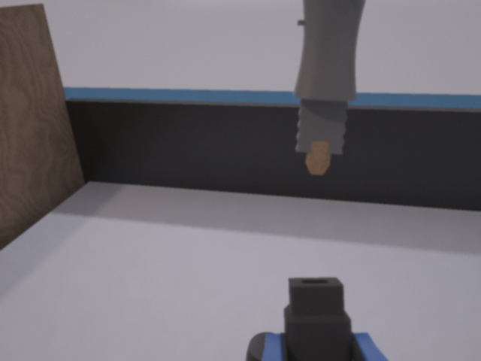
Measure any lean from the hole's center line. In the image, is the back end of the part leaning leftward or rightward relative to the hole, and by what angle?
Rightward, 7°

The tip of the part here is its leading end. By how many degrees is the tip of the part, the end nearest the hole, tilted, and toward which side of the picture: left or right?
7° to the left

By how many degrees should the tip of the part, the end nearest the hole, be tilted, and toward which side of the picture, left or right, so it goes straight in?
7° to the right

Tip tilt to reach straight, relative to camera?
20° toward the camera.

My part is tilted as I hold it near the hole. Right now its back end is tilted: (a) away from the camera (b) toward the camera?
b

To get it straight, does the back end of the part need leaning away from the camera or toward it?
Away from the camera

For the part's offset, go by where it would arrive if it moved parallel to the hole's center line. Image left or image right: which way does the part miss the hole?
Image right
